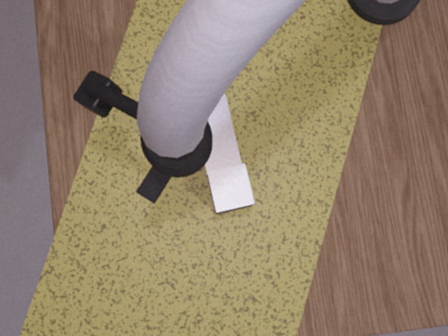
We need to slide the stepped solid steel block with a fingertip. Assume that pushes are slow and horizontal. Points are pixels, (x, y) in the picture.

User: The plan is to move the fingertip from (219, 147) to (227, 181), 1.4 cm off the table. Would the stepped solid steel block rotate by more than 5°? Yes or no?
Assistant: No
